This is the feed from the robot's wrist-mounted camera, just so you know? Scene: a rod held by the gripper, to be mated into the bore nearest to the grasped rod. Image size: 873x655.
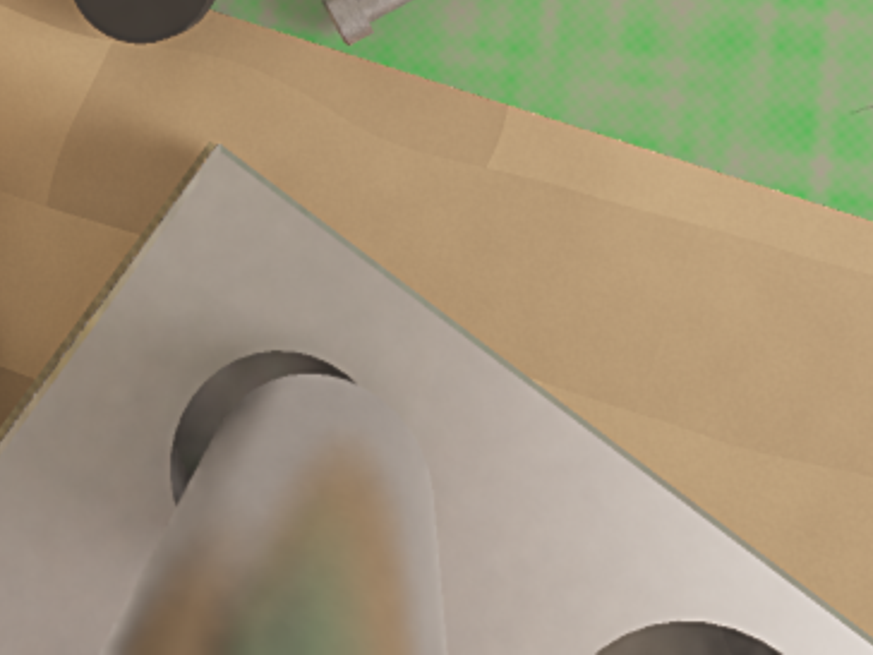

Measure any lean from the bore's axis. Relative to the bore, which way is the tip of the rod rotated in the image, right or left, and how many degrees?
Right, 11 degrees
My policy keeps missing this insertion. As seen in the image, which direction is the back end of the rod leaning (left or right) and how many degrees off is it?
Left, 11 degrees
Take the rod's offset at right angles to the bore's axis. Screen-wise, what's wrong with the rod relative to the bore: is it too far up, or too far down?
It's too far down on the screen.
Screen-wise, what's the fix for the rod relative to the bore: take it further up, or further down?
Take it further up on the screen.
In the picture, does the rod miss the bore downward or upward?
It misses downward in the picture.
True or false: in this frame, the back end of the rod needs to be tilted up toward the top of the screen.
True
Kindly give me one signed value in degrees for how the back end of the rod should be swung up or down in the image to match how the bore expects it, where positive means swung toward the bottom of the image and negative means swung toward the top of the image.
-5°
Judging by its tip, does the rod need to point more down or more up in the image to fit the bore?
down
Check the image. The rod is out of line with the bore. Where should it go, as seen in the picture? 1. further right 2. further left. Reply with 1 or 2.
2
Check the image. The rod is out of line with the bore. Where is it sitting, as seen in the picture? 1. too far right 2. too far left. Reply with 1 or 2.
1
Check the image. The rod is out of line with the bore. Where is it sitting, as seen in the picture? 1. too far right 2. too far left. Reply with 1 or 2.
1
